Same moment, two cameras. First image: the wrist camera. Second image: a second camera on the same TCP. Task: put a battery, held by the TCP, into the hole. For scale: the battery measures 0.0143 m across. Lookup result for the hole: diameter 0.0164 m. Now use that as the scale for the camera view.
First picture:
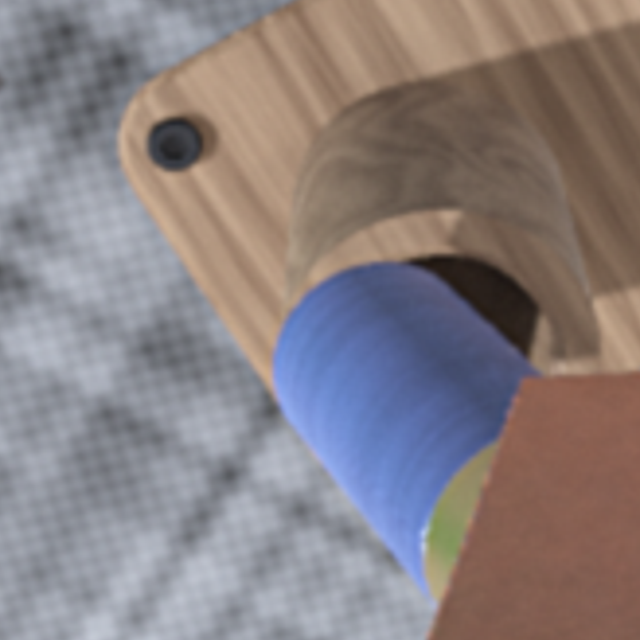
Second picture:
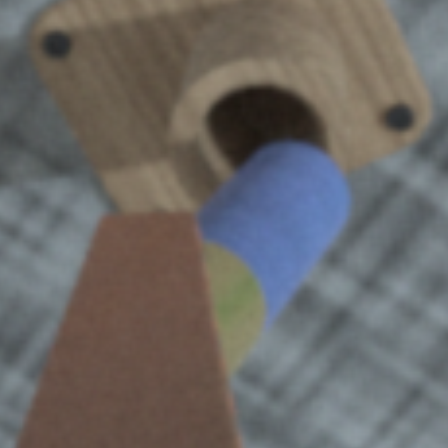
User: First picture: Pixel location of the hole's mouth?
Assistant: (442, 361)

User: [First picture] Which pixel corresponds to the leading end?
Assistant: (371, 356)

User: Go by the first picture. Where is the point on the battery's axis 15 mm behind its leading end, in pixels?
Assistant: (446, 437)

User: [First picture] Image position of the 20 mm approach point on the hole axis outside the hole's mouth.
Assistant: (451, 481)

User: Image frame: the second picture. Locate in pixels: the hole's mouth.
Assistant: (259, 146)

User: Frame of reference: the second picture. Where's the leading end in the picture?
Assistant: (296, 193)

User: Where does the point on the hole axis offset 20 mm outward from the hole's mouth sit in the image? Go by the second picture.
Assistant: (253, 207)

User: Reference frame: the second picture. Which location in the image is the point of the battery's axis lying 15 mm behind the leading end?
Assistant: (254, 241)

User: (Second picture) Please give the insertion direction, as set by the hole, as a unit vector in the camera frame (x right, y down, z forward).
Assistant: [0.04, -0.37, 0.93]

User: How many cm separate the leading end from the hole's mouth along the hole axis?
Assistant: 0.7 cm

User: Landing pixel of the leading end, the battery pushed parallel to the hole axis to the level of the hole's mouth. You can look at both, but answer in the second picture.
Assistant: (296, 173)

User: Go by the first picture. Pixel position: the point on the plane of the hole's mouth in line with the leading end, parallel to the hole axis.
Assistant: (371, 319)

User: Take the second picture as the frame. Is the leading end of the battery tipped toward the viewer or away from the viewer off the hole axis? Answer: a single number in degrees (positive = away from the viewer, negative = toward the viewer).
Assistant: -1

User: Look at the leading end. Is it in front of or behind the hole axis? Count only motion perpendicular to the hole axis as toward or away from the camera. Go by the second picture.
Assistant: behind

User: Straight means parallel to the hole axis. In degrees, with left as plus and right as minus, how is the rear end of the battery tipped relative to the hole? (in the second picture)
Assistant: +18°

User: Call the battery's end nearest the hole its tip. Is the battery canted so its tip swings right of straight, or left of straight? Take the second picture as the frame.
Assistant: Right

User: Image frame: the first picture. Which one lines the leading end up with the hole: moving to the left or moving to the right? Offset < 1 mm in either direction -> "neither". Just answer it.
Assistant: right
